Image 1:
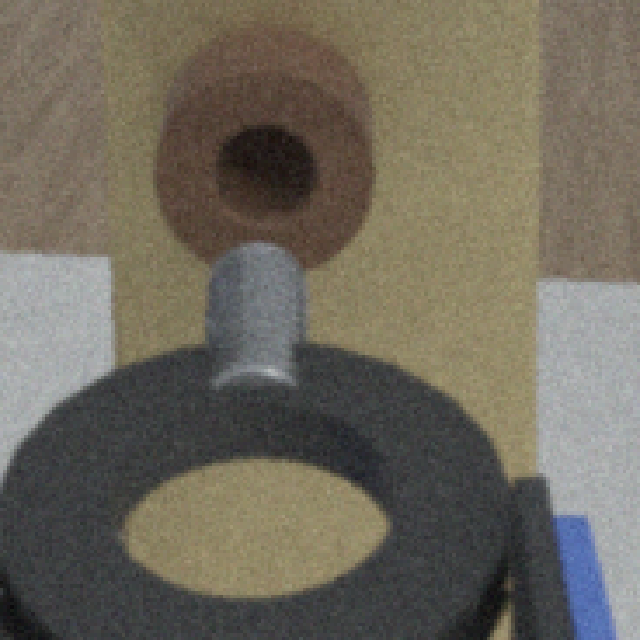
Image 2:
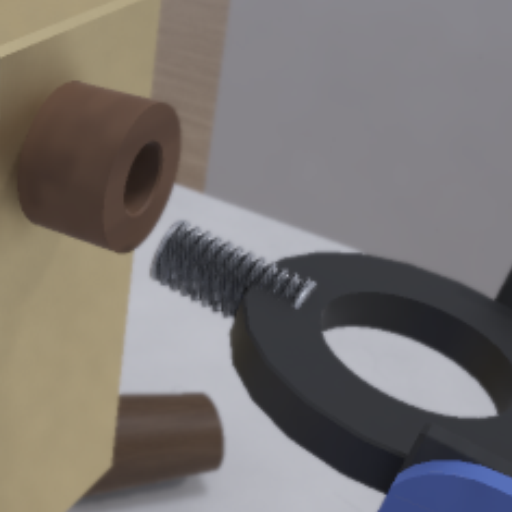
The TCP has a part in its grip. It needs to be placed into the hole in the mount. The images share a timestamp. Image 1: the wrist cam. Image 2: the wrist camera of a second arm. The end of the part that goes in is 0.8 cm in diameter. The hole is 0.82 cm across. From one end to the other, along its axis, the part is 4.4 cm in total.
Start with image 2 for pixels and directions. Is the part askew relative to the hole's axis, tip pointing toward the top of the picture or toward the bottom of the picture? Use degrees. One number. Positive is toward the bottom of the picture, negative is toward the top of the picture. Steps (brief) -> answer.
Tip at (166, 249)
30 mm back along its center line: (437, 382)
If it were straight, that would be at (451, 345)
The difference has a component of 41.4 px toward the bottom of the picture
At about 10.28 px/mm, that's 41.4 / 10.28 = 4.0 mm
Its back end leans asin(4.0 / 30) = 8° that way, so its tip points toward the top of the picture
Final answer: -8
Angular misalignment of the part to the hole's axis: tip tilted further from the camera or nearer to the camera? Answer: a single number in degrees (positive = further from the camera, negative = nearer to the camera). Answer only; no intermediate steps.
-6
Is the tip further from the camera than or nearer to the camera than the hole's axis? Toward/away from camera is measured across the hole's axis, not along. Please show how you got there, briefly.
Image 2: tip at (166, 249), hole at (144, 179)
Image 1: tip at (256, 284), hole at (264, 176)
Let g be the gap along the axis, d the offset away from image 2's camera, and s the offset downward in image 2
s ≈ 6.8 mm
In image 2 it looks 4.7 mm out along the axis: 0.92 g + 0.4 d - 0.01 s = 4.7
In image 1 it looks 0.2 mm across the axis (right is positive): 0.93 d - 0.38 s = 0.2
Solving: g = 3.9 mm, d = 3.0 mm
Final answer: further
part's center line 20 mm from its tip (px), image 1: (254, 452)
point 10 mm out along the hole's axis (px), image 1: (259, 227)
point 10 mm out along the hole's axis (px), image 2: (228, 204)
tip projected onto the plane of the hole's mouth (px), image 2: (135, 239)
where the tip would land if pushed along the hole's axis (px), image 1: (258, 263)
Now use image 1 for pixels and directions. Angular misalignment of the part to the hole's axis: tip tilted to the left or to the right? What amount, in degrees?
2 degrees left
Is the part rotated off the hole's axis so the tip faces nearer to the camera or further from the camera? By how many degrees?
9 degrees nearer
